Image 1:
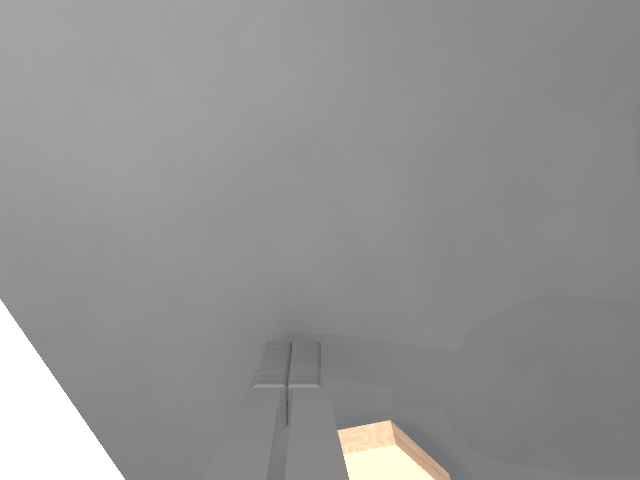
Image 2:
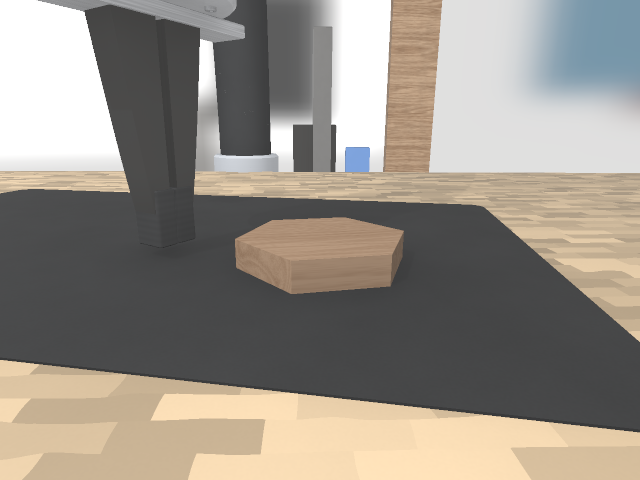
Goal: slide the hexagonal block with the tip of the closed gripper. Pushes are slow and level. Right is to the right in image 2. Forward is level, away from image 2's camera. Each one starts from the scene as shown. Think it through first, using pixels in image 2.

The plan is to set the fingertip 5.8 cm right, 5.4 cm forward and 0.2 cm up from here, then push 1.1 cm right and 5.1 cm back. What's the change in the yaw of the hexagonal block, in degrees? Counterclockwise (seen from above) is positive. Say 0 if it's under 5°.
Center of mass: (322, 248)
Path: (298, 213) to (316, 236)
The line of the push goes through the center of mass.
That leaves almost no lever to turn it.
Answer: 0

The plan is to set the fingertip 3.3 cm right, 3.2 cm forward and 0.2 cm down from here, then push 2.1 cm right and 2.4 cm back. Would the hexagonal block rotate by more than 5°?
Center of mass: (322, 248)
Path: (249, 228) to (284, 240)
Looking along the push, its line passes 0.1 cm right of the center of mass.
That leaves almost no lever to turn it.
Answer: No

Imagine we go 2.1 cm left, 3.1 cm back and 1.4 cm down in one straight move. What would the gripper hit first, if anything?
Path of the gripper's tip: (168, 240) to (91, 293)
Height above the table: 0.6 cm to -0.7 cm
After 1.9 cm, a finger hits the table at (141, 255).
Answer: The table
